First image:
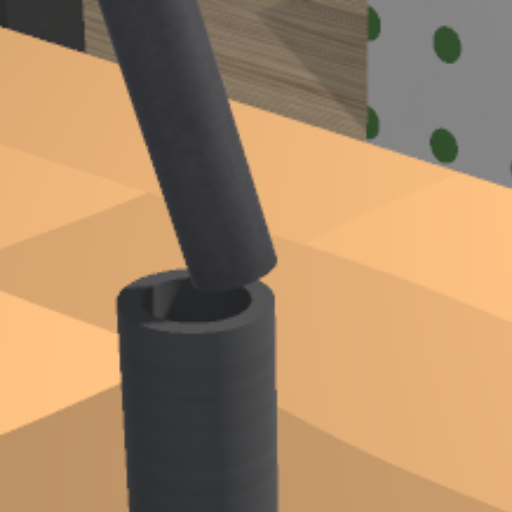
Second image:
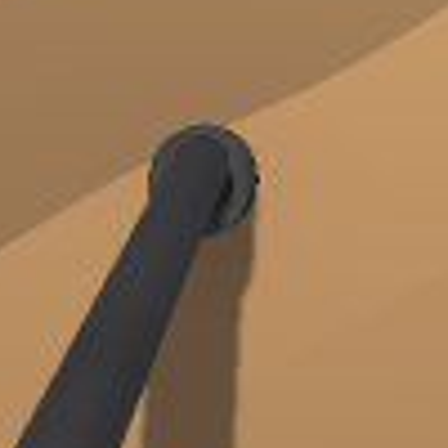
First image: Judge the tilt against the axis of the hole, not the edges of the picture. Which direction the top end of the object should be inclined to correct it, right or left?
It should be inclined to the right.
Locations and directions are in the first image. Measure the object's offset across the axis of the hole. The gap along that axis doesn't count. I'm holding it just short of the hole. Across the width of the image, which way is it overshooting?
To the right.
